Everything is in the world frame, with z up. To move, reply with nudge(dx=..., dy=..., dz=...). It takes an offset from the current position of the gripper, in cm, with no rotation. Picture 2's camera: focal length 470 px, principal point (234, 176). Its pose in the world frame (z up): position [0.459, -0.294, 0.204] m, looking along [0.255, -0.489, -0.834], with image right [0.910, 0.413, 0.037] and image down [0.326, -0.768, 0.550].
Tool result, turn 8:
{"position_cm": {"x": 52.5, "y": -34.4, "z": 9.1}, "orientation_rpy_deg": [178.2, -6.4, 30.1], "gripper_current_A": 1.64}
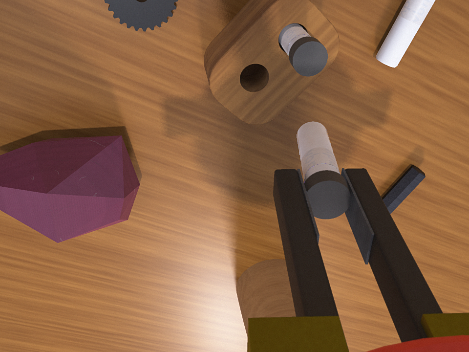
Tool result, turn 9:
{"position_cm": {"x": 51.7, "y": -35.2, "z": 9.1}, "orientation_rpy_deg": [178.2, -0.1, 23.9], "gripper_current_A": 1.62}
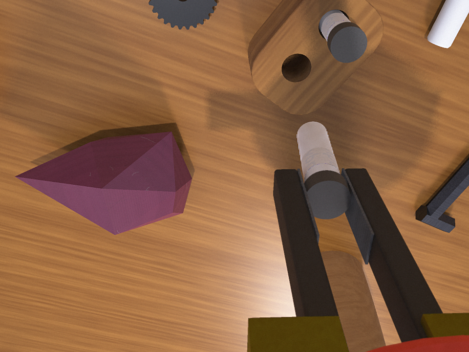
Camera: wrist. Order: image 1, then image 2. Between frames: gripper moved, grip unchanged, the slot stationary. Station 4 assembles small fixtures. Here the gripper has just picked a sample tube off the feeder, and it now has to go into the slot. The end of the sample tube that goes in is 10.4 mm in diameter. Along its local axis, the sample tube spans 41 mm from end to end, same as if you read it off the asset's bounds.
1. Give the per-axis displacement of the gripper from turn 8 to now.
{"x": -0.8, "y": -0.8, "z": 0.0}
